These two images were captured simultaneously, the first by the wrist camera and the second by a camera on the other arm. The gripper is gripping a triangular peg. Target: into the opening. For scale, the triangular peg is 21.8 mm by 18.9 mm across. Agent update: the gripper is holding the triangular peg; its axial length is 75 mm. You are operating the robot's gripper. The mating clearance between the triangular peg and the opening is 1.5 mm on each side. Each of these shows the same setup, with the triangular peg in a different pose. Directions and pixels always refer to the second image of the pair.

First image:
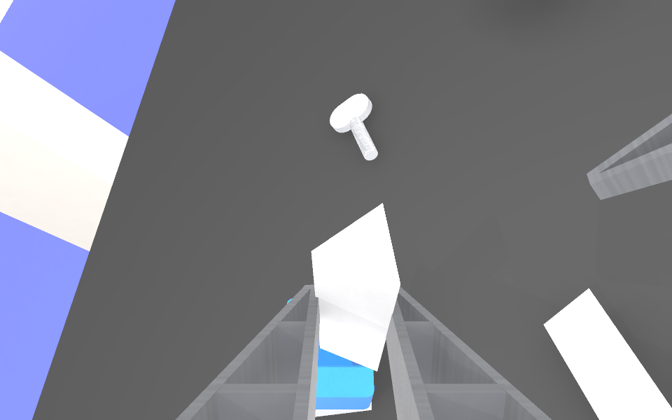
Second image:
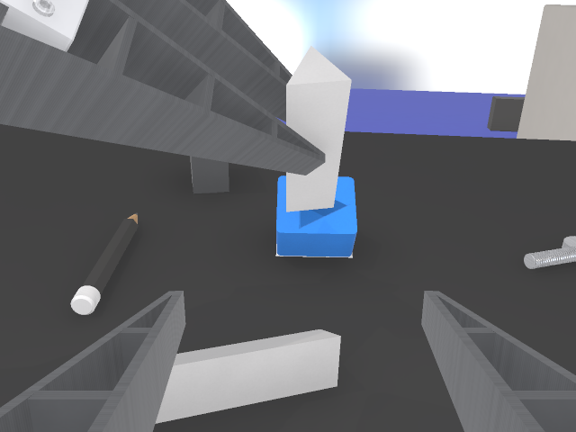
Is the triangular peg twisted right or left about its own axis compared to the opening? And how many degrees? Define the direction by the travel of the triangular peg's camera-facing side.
Left, 22.3°
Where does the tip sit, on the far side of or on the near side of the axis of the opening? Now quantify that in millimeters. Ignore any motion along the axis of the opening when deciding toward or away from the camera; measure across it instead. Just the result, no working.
Near side, 10.1 mm

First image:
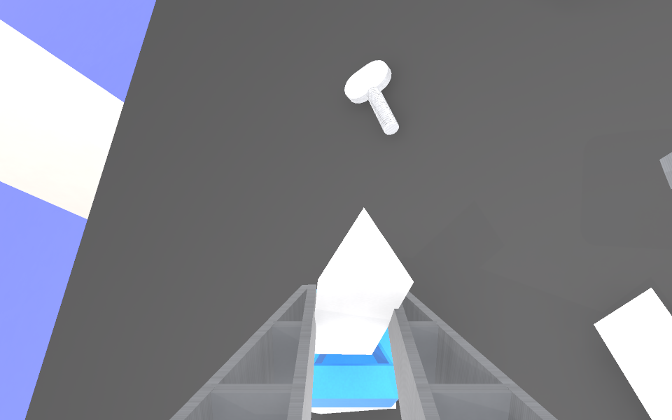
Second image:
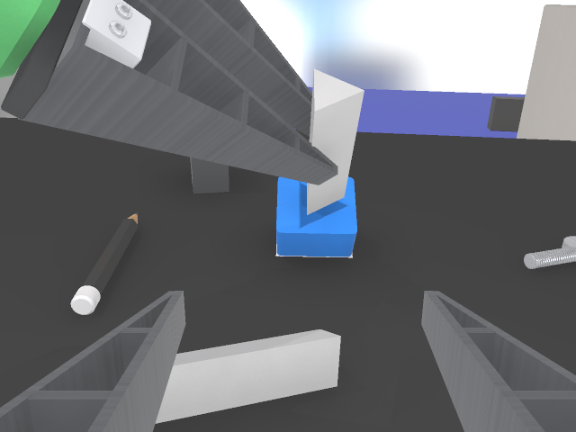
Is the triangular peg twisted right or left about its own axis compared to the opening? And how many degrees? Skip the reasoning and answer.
0.0°
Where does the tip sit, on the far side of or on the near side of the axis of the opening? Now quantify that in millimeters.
Far side, 3.9 mm
